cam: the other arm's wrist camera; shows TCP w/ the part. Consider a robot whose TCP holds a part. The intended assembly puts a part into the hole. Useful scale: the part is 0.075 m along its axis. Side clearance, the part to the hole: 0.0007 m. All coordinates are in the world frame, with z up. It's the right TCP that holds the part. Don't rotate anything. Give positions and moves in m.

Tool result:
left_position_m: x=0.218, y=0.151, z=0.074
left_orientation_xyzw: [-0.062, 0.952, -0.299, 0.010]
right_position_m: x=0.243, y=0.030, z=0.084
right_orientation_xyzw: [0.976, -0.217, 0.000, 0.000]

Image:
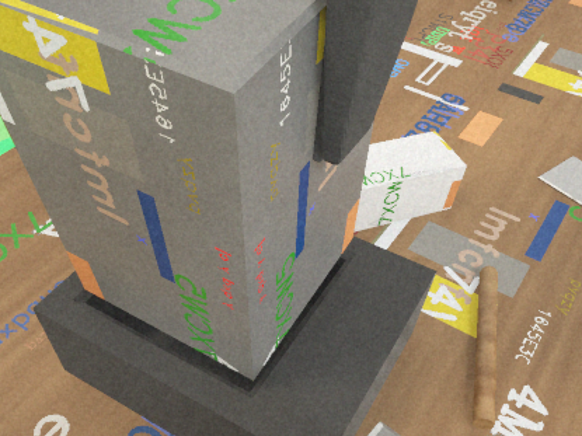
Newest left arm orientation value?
[-0.062, 0.952, -0.299, 0.010]
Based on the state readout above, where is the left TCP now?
x=0.218, y=0.151, z=0.074
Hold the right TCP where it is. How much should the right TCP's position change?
x=0.000, y=0.000, z=0.000
